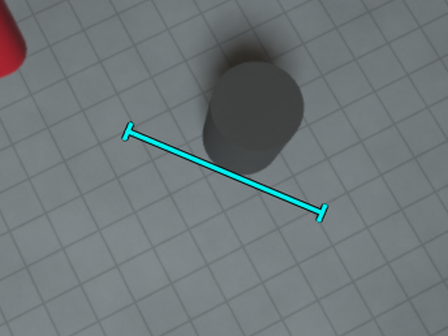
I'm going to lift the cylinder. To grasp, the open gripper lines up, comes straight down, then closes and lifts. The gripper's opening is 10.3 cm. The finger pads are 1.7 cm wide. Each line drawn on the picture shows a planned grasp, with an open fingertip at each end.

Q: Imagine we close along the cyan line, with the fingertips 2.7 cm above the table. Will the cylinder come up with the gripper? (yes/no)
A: no
